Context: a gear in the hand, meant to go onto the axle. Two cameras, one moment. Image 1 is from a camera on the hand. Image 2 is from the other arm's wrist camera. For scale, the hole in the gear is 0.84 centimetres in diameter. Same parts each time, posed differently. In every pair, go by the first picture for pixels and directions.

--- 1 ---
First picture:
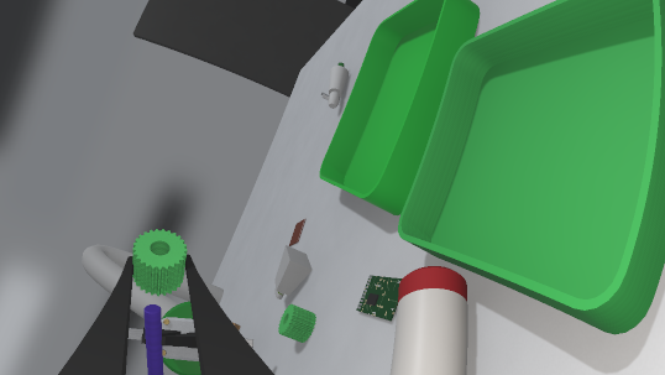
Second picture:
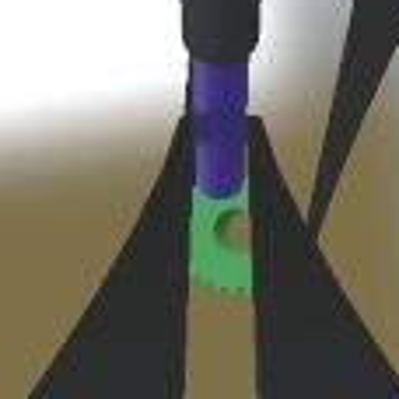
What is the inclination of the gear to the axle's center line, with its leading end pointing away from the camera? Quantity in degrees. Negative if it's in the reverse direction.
+24
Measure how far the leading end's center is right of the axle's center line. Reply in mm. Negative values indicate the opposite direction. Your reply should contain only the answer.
+3.4

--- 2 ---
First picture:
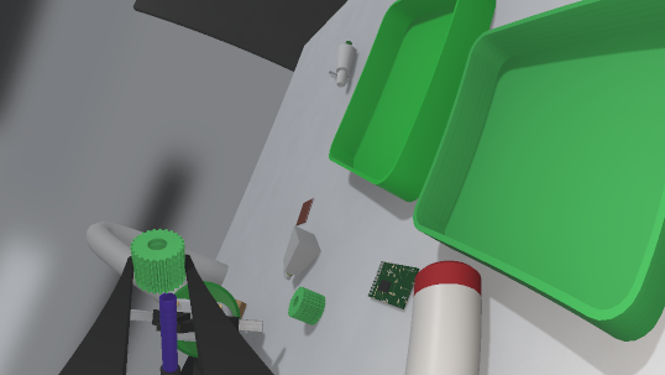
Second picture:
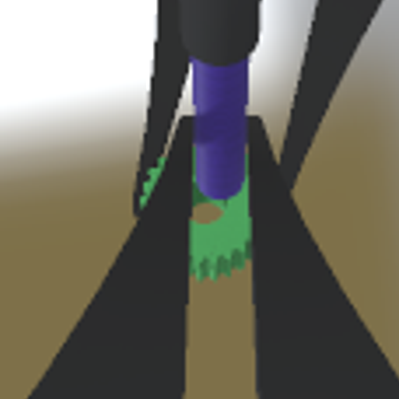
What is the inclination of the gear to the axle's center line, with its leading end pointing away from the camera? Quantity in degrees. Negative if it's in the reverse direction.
+10
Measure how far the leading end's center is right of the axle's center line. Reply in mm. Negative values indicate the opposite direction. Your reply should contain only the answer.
-3.1
